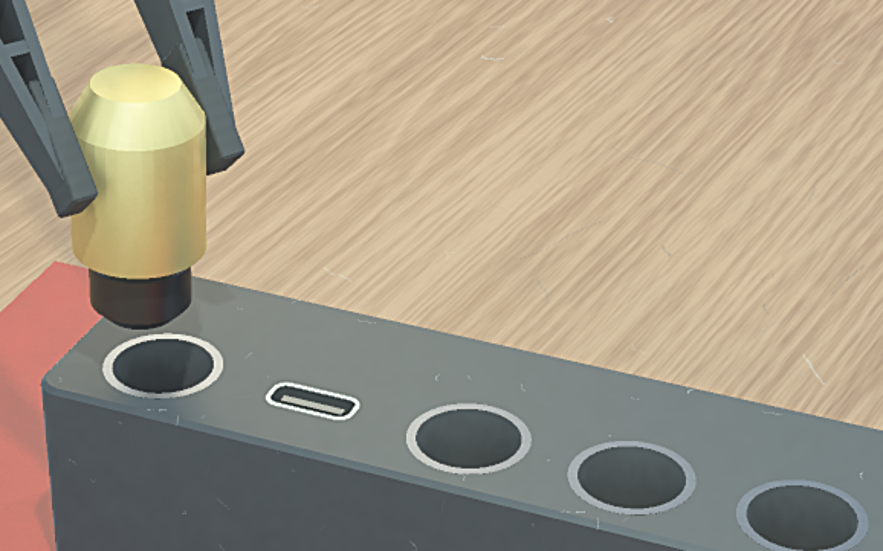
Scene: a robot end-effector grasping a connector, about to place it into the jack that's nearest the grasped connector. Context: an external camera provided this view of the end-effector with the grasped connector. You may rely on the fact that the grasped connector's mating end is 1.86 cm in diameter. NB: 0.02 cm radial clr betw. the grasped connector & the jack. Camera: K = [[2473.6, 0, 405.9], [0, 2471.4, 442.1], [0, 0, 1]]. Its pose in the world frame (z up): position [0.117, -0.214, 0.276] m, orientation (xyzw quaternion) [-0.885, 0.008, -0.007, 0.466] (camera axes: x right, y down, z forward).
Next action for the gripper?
Shift the connector 3.4 mm right. Then slide it straight in.
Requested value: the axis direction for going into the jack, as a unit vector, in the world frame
[0.00, 0.00, -1.00]
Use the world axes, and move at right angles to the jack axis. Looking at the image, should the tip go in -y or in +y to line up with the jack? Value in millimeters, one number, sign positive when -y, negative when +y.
0.2
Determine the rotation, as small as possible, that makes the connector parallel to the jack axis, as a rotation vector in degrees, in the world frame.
[1, -2, 0]
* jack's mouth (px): (163, 365)
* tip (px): (141, 311)
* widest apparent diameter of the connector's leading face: 71 px
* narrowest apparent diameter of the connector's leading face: 36 px
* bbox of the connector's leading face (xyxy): [105, 293, 176, 329]
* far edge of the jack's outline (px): (161, 338)
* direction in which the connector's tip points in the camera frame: [-0.04, 0.83, 0.56]
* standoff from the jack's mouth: 11.8 mm
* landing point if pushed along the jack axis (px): (144, 365)
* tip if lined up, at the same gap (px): (159, 311)
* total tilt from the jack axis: 2.0°
